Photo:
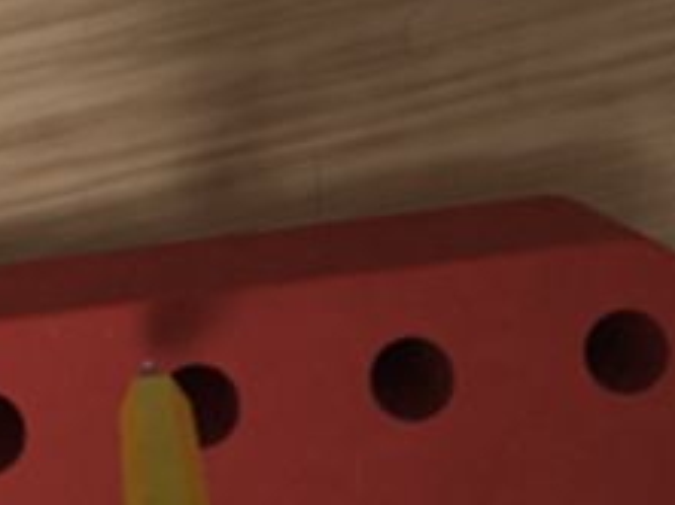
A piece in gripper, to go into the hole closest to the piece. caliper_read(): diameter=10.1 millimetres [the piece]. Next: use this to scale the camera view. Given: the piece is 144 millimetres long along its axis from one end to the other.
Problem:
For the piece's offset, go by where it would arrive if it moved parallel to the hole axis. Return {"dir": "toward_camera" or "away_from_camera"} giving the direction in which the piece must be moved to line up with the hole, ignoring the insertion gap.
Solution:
{"dir": "away_from_camera"}

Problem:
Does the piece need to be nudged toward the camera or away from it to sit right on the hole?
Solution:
Away from it

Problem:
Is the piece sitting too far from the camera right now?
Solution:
No

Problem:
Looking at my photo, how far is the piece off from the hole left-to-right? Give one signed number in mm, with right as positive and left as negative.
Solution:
-6.2 mm

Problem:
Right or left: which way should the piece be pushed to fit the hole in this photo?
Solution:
It should be pushed to the right.

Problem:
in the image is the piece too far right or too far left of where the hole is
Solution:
too far left
